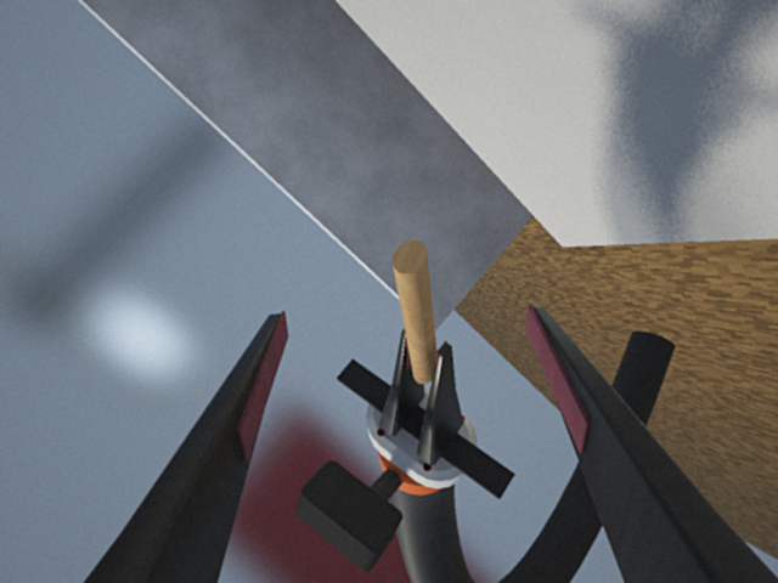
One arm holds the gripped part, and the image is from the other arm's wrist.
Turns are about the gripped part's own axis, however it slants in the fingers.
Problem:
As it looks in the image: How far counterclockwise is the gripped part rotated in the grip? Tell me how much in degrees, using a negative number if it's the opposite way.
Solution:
18
